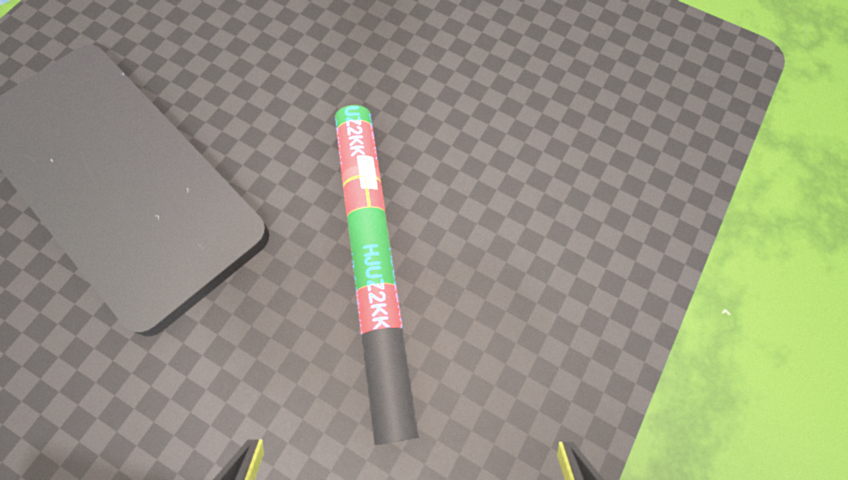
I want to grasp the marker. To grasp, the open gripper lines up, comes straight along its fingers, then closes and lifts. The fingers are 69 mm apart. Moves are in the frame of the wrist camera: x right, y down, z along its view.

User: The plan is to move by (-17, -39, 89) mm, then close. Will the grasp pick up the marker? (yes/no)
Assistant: yes

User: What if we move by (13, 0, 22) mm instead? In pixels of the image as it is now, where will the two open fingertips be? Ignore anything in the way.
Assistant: (336, 414) and (585, 417)

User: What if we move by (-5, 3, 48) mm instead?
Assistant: (293, 398) and (505, 400)

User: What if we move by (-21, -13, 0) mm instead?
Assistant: (175, 392) and (470, 394)

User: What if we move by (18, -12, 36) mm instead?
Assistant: (359, 359) and (587, 361)

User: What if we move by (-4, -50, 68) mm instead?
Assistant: (309, 235) and (499, 238)

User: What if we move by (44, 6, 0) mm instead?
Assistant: (451, 472) and (744, 474)
